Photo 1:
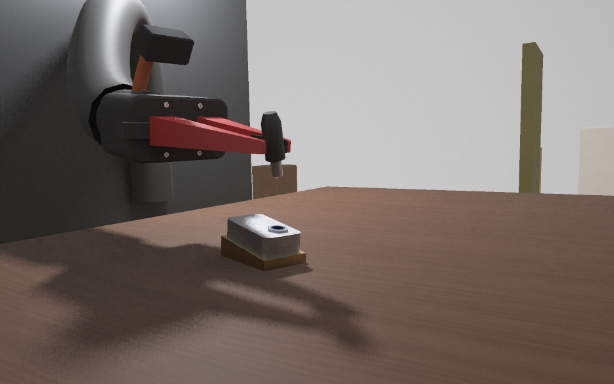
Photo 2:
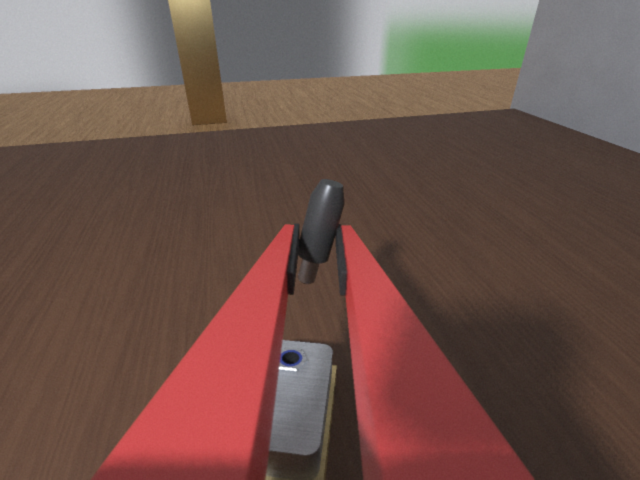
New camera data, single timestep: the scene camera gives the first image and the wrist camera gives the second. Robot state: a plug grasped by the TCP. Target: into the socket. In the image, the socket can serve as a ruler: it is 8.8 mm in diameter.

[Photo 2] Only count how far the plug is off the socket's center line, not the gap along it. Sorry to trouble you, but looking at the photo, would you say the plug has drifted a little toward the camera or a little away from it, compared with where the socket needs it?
away
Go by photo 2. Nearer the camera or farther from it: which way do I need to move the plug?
Nearer the camera.
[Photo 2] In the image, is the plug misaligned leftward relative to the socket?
No
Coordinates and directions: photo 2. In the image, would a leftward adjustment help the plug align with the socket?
Yes
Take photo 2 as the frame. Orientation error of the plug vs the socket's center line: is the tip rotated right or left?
left
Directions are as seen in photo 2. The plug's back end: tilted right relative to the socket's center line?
yes
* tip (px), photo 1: [277, 176]
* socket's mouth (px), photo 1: [277, 227]
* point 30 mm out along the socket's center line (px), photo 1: [279, 190]
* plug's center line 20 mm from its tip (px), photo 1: [274, 150]
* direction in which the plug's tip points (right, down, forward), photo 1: [0.10, 0.93, 0.36]
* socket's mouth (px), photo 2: [290, 358]
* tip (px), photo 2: [305, 280]
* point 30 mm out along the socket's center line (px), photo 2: [289, 308]
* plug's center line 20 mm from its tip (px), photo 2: [315, 243]
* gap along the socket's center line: 41.8 mm
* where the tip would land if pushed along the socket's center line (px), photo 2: [305, 351]
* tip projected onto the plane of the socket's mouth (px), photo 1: [274, 230]
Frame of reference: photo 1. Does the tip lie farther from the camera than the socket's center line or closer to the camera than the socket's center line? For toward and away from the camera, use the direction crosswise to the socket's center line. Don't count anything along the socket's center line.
closer
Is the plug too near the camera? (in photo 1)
Yes
